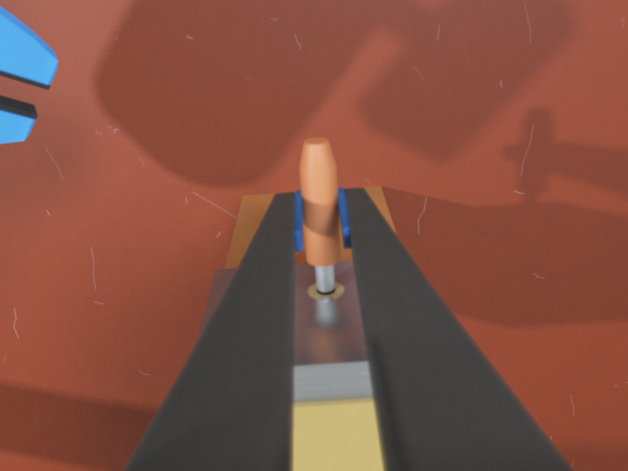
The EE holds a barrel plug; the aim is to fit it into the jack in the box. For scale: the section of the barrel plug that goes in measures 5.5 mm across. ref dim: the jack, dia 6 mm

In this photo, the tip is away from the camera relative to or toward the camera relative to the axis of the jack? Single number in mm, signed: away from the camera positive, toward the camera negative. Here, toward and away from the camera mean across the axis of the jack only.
0.2
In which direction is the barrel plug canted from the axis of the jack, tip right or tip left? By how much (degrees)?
0°
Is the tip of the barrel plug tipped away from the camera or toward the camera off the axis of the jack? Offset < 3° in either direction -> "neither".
neither
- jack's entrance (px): (326, 290)
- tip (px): (326, 289)
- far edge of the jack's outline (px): (325, 285)
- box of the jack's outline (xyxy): [316, 285, 335, 295]
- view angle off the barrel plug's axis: 58°
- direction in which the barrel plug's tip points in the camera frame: [0.07, 0.90, 0.44]
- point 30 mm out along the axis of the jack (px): (319, 200)
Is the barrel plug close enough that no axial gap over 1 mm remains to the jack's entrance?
yes
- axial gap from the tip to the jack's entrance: 0.2 mm
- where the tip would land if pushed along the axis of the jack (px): (326, 289)
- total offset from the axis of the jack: 0.2 mm
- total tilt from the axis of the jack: 0°
